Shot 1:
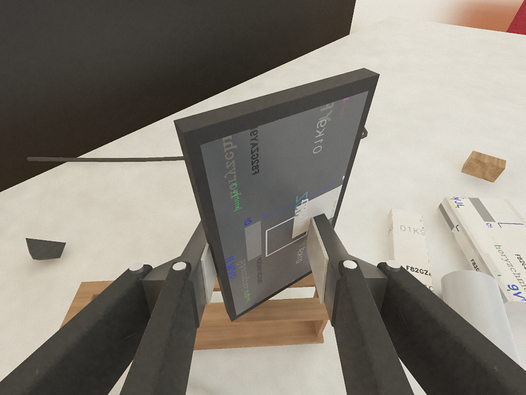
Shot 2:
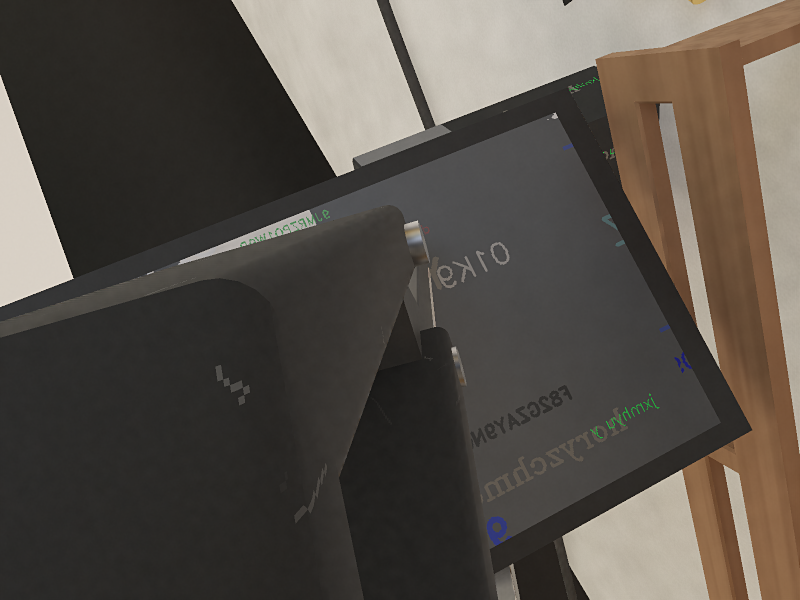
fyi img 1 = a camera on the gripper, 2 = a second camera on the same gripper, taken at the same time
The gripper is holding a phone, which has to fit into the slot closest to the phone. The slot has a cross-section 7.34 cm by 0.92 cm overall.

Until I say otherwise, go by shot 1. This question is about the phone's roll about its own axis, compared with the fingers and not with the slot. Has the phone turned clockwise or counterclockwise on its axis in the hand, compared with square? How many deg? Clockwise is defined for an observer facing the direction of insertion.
counterclockwise, 31.1 deg
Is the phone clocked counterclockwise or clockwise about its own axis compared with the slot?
counterclockwise
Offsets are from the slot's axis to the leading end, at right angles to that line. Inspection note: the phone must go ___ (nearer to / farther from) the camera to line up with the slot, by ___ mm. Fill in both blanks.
Nearer to, 0.8 mm
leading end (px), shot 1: [277, 287]
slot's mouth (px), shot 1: [263, 293]
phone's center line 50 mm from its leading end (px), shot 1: [280, 243]
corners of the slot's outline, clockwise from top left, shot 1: [210, 289], [315, 284], [318, 297], [208, 302]
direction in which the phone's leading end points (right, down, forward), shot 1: [0.01, 0.70, 0.71]
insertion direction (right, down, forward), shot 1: [0.01, 0.70, 0.71]
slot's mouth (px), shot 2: [687, 287]
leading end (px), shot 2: [647, 258]
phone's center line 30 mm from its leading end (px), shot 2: [513, 321]
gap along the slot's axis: 0.0075 m
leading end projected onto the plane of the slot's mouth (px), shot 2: [679, 243]
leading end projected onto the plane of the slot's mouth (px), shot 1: [277, 292]
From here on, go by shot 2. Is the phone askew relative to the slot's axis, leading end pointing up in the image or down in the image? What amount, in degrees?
0.0 deg
